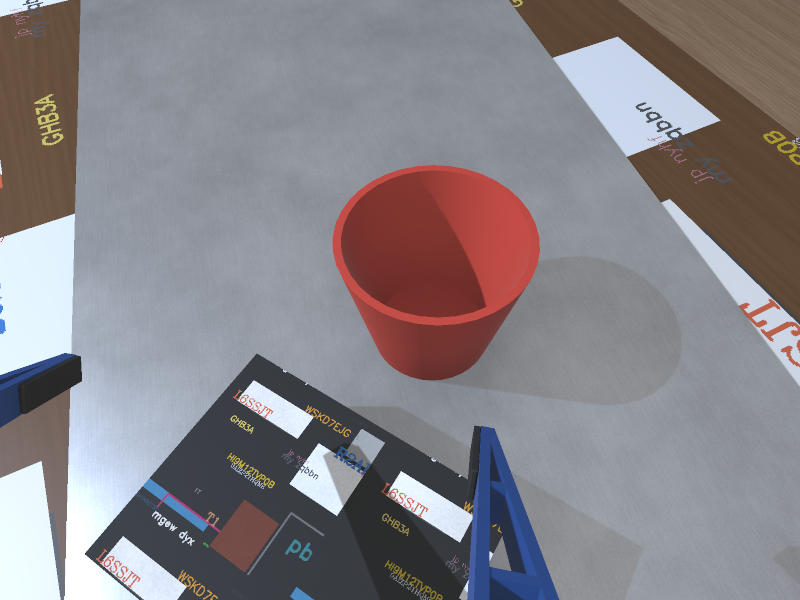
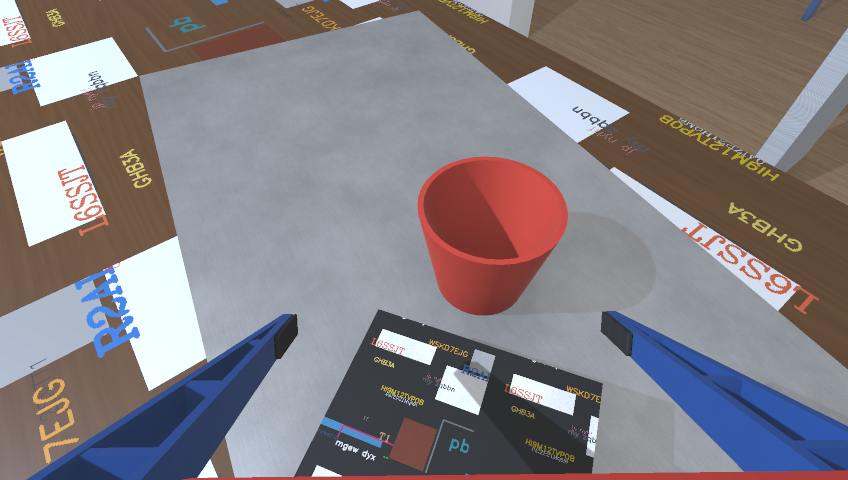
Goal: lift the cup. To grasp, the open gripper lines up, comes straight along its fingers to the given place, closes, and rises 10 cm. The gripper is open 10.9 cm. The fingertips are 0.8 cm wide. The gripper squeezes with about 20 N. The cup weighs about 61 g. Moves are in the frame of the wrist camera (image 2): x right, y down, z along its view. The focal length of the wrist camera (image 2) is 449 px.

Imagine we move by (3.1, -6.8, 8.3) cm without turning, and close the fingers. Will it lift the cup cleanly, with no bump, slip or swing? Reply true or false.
false

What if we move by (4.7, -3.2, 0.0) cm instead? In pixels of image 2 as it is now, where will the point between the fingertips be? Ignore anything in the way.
(579, 234)

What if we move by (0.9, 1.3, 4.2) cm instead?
(463, 335)
